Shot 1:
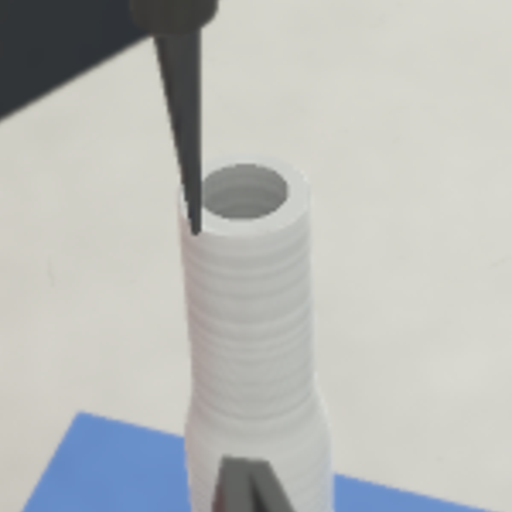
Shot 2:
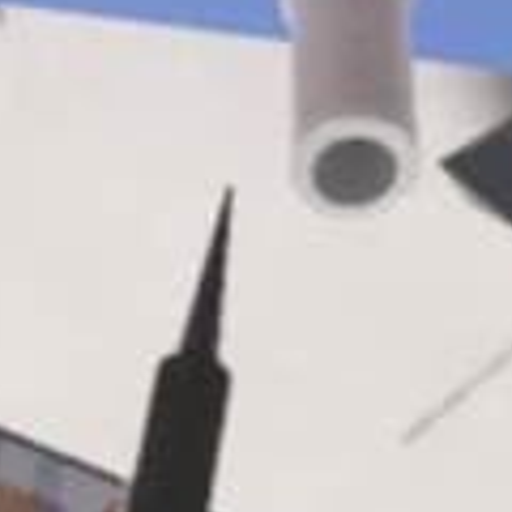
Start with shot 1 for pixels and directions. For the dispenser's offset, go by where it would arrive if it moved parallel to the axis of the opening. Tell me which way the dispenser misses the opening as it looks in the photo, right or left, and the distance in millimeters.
Left, 6 millimeters
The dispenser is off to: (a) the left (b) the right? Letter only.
a
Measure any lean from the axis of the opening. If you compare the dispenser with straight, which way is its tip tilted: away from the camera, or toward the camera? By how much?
Away from the camera, 5.6 degrees
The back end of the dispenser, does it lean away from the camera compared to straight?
No
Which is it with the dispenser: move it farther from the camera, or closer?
Move it farther from the camera, 15 mm.
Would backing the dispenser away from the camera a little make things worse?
No
